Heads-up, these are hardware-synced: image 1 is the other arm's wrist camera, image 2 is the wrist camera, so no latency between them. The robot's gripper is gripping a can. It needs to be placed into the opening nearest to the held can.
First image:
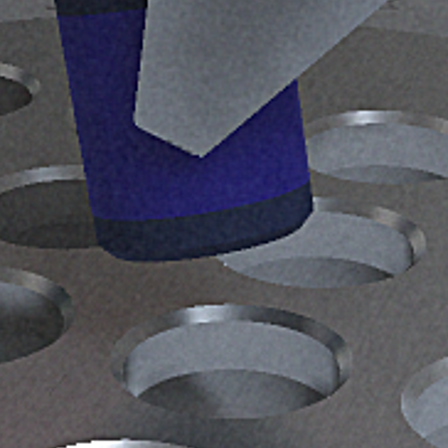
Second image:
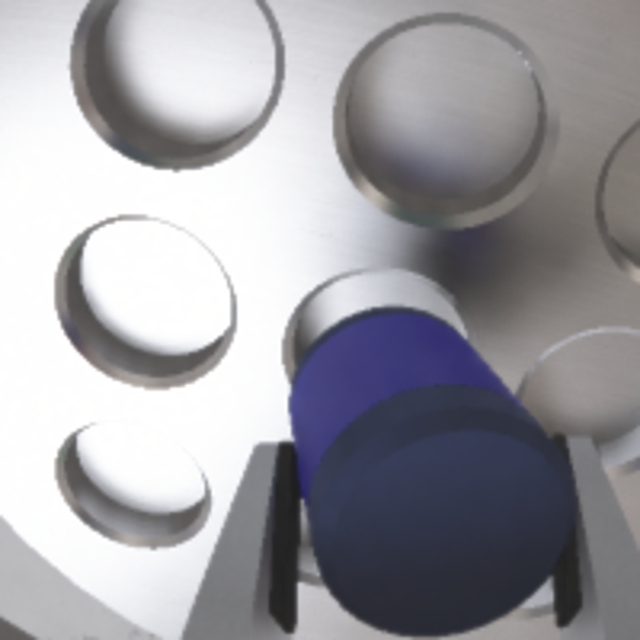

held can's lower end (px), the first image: [207, 237]
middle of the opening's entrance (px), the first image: [231, 358]
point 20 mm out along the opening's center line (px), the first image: [232, 242]
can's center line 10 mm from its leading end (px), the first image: [197, 172]
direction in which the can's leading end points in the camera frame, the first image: [0.16, 0.92, 0.35]
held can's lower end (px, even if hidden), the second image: [385, 397]
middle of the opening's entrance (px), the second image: [379, 358]
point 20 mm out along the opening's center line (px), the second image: [375, 416]
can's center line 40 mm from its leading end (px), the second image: [443, 519]
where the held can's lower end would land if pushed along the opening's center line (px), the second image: [388, 340]
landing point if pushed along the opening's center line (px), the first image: [207, 352]
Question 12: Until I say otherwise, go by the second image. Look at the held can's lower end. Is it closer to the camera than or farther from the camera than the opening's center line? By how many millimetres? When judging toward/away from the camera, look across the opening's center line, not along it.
closer, 4.1 mm
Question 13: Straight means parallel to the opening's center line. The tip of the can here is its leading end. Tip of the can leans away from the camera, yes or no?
Yes
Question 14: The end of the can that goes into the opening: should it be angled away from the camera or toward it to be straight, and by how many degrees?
Toward the camera, 11°
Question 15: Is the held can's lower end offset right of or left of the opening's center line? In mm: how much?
right, 1.5 mm
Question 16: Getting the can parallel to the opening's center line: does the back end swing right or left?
left
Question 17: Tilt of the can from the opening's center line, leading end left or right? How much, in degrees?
left, 12°
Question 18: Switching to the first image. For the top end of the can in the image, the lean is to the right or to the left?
left
